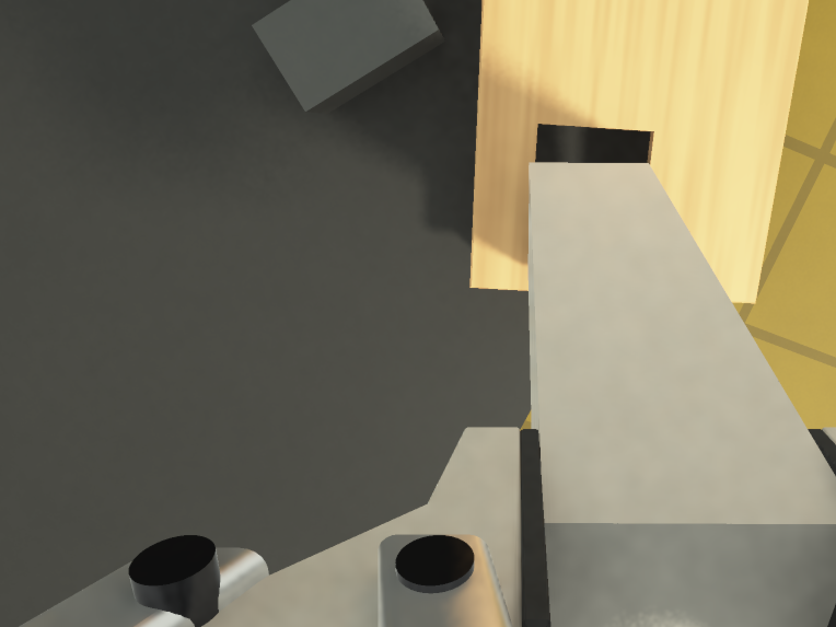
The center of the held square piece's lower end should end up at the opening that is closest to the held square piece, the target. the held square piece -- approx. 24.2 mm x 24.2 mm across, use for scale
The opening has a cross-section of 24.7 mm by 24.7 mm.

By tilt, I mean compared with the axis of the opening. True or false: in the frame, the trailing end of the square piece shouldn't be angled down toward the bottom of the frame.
True
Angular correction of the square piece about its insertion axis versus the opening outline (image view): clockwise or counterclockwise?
clockwise
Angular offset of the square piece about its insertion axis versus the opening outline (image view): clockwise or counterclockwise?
counterclockwise
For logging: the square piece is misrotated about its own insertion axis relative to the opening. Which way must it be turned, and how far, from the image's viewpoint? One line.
clockwise 4 degrees
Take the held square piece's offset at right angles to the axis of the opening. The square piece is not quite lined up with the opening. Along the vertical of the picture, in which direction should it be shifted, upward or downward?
Upward
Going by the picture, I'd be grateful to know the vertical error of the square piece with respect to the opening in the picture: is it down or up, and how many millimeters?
Down, 6.3 mm
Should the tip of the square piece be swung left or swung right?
It should be swung left.
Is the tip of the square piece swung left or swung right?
It's swung right.
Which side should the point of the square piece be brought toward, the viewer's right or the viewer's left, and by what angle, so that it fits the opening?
The viewer's left, 2°
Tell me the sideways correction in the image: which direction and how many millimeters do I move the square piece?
Right, 1.5 mm
